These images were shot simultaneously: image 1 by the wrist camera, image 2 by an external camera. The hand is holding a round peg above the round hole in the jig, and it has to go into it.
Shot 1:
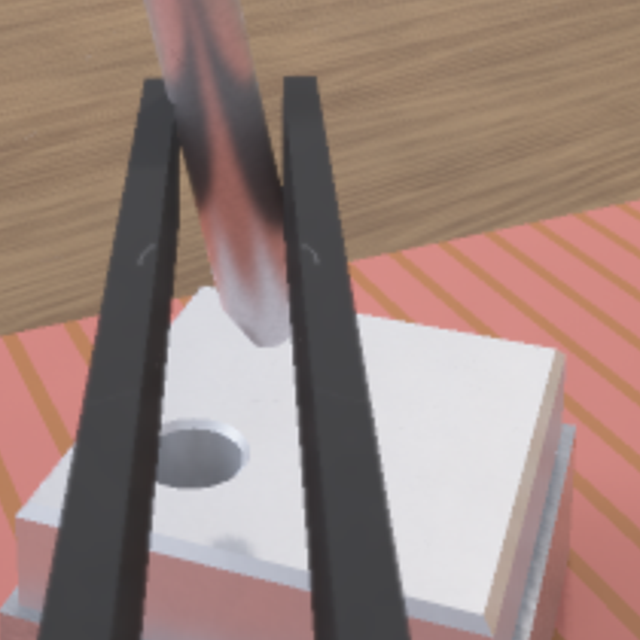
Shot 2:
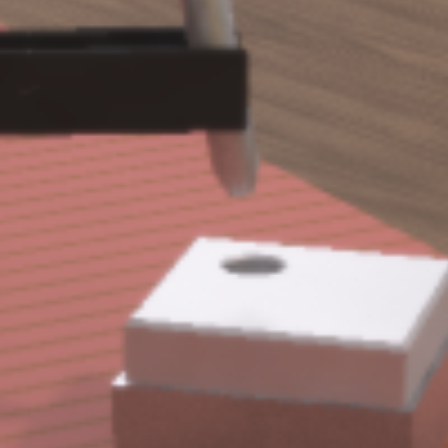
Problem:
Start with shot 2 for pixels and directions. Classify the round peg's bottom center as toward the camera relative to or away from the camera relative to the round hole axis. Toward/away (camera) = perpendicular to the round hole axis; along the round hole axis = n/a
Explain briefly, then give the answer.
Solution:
Shot 2: bottom at (241, 195), round hole at (253, 264)
Shot 1: bottom at (270, 332), round hole at (192, 452)
Let g be the gap along the axis, d the offset away from shot 2's camera, and s the offset to the right in shot 2
s ≈ -2.0 mm
In shot 2 it looks 11.3 mm out along the axis: 0.95 g + 0.32 d = 11.3
In shot 1 it looks 7.5 mm across the axis (right is positive): -0.99 d + 0.16 s = 7.5
Solving: g = 14.6 mm, d = -7.9 mm
So: toward
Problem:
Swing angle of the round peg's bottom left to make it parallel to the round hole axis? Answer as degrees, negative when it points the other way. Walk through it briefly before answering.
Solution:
Bottom at (241, 195)
30 mm back along its center line: (207, 14)
If it were straight, that would be at (243, 17)
The difference has a component of 36.2 px left
At about 6.22 px/mm, that's 36.2 / 6.22 = 5.8 mm
Its top leans asin(5.8 / 30) = 11° that way, so its bottom points right
So: 11
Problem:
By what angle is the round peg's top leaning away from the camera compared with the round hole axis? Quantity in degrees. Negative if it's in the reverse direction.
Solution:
10
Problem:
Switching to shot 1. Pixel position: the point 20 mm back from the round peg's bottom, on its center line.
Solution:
(228, 155)
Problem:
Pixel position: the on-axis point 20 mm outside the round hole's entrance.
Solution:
(189, 266)
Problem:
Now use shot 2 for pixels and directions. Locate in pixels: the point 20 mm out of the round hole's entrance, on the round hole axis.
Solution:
(254, 150)
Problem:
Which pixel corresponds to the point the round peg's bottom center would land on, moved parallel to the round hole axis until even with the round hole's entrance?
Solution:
(241, 280)
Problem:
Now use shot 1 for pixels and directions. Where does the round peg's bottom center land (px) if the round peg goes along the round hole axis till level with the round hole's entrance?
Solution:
(270, 470)
